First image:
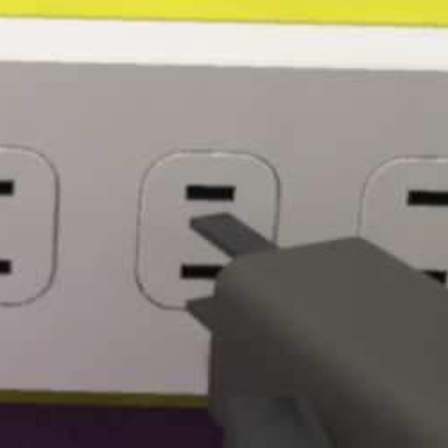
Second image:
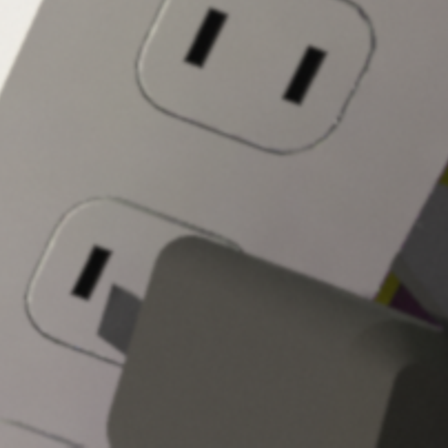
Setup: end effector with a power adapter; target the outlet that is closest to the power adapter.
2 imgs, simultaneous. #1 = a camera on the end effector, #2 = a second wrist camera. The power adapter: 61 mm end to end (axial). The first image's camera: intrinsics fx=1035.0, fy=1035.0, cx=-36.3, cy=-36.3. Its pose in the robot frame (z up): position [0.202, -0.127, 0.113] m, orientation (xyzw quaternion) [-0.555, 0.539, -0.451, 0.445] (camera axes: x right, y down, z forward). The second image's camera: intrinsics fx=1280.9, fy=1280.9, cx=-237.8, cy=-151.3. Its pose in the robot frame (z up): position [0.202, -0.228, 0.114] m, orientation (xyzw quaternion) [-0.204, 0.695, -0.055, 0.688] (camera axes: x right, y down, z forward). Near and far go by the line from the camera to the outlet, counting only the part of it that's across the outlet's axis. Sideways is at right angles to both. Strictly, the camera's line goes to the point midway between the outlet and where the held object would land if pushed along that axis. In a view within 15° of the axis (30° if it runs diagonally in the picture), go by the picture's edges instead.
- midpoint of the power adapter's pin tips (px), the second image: (158, 328)
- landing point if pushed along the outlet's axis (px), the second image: (147, 304)
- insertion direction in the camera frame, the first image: [0.01, -0.20, 0.98]
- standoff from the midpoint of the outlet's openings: 5.1 mm
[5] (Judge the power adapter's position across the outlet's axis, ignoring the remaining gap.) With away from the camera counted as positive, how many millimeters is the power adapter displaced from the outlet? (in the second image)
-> 2.2 mm
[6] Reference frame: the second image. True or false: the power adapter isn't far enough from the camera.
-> False
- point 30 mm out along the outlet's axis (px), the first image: (261, 344)
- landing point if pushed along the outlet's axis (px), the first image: (197, 243)
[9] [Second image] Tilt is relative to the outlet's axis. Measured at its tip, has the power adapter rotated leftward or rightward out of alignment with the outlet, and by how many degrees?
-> Leftward, 13.7°
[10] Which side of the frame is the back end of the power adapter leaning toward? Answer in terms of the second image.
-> Right
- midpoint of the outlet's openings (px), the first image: (207, 233)
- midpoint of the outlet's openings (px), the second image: (139, 290)
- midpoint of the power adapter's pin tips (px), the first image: (204, 259)
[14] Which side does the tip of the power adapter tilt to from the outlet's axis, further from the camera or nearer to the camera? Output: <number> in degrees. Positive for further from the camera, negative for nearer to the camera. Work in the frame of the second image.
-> 15.1
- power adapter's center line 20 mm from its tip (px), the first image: (291, 327)
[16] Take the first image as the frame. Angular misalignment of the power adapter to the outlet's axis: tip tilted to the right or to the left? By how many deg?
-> 18.6 deg left
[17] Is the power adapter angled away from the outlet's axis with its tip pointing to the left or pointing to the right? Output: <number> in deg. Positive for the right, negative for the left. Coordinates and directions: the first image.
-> -18.6
